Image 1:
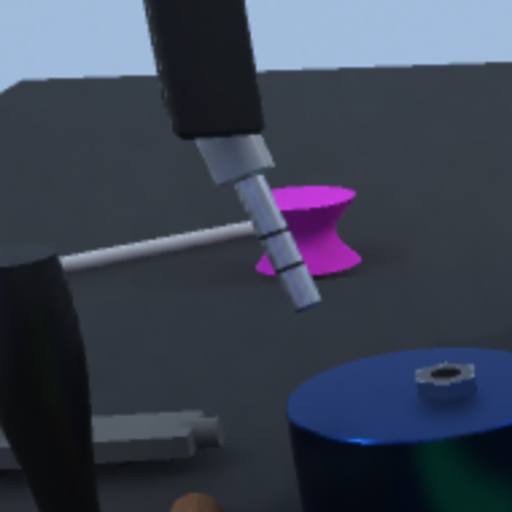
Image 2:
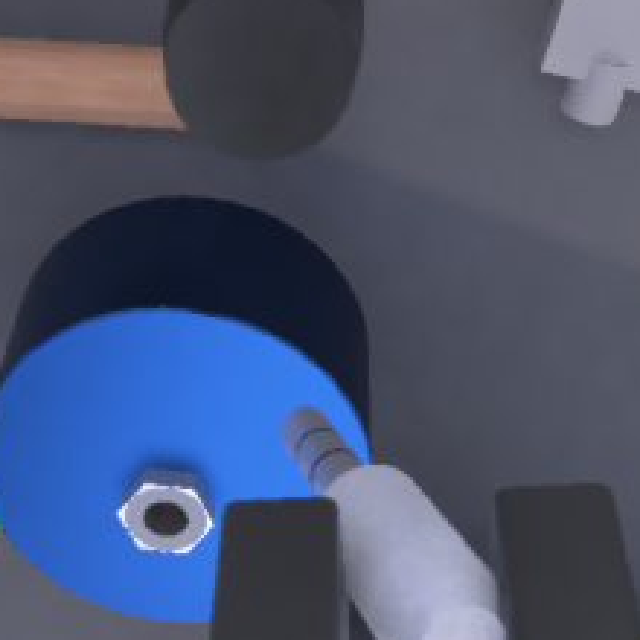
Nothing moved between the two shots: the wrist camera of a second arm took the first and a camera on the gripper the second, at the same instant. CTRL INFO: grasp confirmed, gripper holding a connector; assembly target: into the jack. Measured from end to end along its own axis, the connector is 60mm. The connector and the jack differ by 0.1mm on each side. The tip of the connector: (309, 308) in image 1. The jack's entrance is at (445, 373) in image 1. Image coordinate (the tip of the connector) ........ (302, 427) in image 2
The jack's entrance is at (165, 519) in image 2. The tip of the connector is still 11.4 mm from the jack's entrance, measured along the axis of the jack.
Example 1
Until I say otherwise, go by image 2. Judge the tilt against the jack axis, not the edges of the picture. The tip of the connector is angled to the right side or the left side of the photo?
It is angled to the left side.
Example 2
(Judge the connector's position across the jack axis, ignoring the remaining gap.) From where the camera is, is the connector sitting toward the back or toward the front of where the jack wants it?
front
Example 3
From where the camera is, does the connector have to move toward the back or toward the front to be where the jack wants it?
back
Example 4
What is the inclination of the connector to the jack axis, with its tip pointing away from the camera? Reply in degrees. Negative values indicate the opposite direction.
18
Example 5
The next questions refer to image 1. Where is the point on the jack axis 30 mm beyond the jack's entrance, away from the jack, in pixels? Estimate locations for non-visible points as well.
(429, 234)
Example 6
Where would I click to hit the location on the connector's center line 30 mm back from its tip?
(246, 175)
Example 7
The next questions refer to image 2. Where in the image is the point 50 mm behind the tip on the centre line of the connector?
(428, 599)
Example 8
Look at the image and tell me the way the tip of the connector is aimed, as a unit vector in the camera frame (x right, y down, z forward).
[-0.22, -0.38, 0.90]
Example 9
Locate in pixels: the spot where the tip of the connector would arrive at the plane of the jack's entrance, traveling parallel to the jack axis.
(304, 377)
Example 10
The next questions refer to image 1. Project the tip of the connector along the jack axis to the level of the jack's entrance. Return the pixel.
(317, 359)
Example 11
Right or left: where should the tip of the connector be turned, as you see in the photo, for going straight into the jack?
left
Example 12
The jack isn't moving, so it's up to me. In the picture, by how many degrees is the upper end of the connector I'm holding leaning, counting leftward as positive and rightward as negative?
17°
